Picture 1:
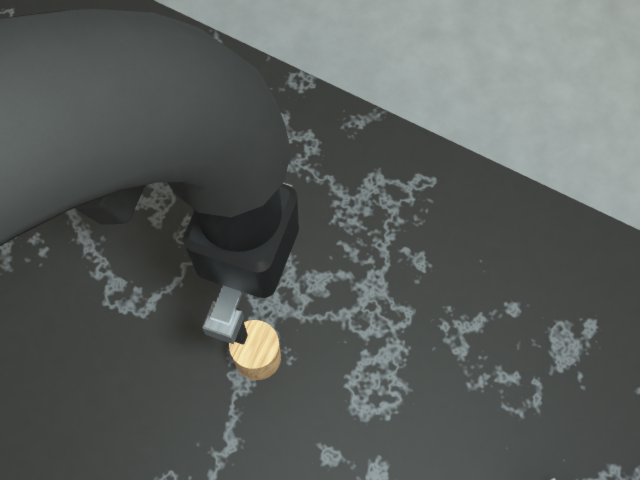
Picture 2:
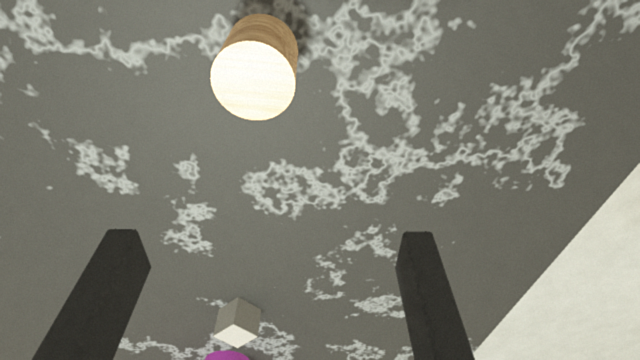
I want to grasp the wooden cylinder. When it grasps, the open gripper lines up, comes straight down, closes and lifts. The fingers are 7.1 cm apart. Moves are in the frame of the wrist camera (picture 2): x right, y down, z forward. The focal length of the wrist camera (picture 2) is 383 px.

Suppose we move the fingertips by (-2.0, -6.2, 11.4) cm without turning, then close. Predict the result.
A finger catches its edge, and pushes it aside.
